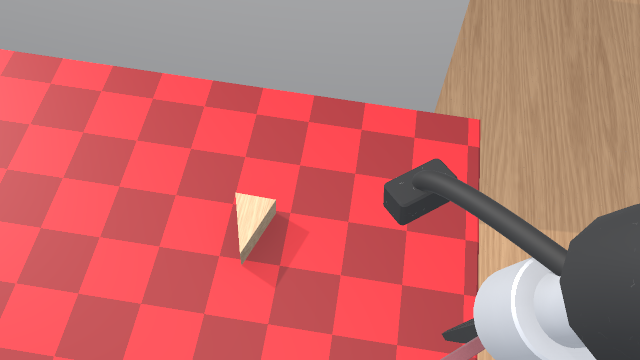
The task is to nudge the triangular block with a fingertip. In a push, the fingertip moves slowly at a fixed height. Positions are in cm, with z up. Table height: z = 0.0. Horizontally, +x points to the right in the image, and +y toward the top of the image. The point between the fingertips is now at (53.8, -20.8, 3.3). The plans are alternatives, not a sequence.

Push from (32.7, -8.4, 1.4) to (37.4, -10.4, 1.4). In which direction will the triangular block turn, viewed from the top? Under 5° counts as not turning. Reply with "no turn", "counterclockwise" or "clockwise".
counterclockwise

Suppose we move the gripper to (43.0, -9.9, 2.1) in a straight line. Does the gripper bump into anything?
No.

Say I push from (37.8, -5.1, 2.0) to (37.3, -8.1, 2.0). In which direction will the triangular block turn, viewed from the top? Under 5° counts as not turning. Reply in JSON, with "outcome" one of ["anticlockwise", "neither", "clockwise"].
{"outcome": "neither"}

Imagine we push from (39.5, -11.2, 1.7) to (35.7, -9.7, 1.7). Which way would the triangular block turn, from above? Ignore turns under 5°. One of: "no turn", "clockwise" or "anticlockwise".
clockwise

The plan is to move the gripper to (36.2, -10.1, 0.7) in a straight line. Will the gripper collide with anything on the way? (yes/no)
yes

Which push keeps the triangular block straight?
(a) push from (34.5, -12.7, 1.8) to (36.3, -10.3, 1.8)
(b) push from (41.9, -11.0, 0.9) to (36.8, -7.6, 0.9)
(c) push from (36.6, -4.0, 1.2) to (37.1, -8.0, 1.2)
(c)
